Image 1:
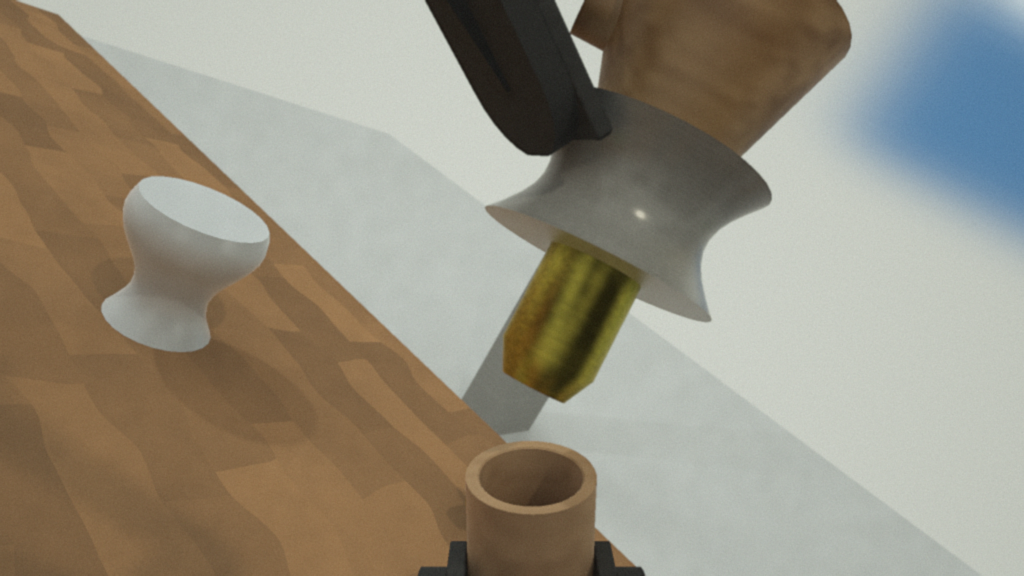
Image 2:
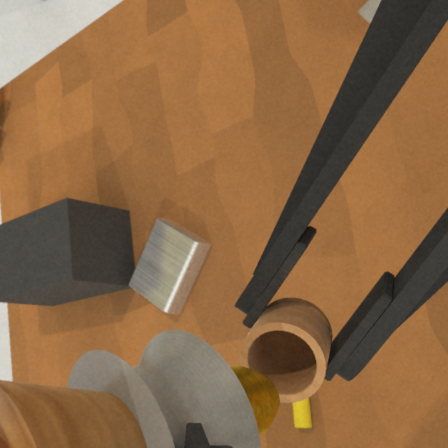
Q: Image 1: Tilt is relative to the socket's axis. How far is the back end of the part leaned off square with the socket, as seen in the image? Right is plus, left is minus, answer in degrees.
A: 27°
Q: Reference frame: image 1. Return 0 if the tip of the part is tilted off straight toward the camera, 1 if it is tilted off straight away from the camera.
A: 0
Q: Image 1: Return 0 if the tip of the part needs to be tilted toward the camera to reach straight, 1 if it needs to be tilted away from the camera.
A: 1
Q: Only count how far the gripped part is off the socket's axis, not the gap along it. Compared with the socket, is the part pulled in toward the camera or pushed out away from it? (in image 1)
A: Pushed out
